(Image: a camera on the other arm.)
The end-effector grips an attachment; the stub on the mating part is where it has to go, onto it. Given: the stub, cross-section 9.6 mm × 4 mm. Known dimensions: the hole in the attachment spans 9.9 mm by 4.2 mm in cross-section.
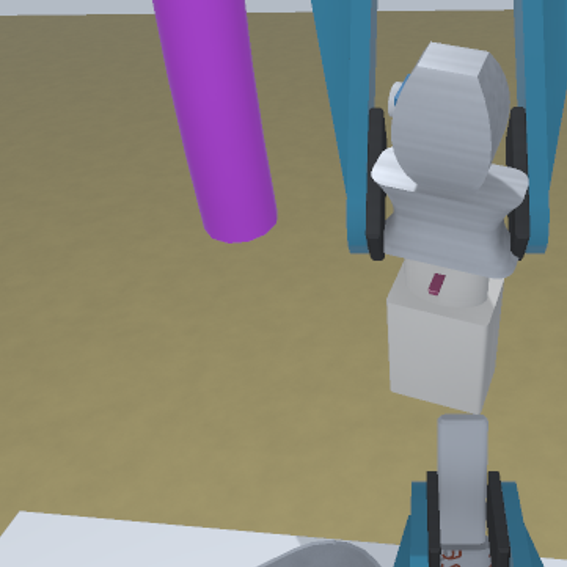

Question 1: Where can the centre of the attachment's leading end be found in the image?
[443, 379]

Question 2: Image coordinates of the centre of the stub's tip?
[462, 417]

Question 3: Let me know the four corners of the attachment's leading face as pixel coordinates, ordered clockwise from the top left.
[408, 344], [495, 366], [480, 416], [389, 392]

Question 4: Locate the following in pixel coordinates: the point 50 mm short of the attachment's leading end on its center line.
[449, 171]

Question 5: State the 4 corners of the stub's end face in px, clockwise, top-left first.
[441, 414], [483, 414], [485, 419], [441, 419]

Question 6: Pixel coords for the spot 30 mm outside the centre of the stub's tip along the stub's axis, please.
[465, 265]

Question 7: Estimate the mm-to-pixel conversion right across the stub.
5.2

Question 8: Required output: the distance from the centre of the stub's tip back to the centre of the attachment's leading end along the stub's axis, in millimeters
9.0 mm

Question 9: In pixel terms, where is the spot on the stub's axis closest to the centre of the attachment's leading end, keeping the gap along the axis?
[463, 372]

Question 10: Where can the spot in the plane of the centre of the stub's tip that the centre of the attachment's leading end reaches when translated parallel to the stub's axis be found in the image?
[442, 424]

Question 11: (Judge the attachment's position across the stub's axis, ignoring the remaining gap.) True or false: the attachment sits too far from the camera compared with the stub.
False

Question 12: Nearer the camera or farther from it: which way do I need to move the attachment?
Farther from it.

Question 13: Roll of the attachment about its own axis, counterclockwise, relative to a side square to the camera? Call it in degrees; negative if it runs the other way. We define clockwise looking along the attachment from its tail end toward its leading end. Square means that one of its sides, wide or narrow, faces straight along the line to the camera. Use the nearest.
-15.1

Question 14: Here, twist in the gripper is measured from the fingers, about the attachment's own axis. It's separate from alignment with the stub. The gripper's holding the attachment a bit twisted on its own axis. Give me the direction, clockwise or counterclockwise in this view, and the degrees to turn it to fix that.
Counterclockwise, 17.1°

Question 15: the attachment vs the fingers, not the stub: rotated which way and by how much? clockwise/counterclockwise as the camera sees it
clockwise, 17.1°

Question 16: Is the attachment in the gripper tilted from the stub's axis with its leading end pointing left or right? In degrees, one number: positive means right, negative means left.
-1.1

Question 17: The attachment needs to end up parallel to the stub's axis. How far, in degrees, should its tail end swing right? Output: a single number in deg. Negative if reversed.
-1.1

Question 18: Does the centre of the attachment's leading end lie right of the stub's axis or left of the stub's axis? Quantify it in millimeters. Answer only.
Left, 3.8 mm

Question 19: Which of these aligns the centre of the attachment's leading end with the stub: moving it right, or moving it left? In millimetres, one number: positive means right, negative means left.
3.8

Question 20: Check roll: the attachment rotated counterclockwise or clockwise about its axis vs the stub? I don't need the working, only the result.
Clockwise

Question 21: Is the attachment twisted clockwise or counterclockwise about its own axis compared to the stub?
Clockwise

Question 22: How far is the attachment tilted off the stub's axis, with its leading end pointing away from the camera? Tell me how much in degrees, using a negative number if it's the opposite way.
31.2

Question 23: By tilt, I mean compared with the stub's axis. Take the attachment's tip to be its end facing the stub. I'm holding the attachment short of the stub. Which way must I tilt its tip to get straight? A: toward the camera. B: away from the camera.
A
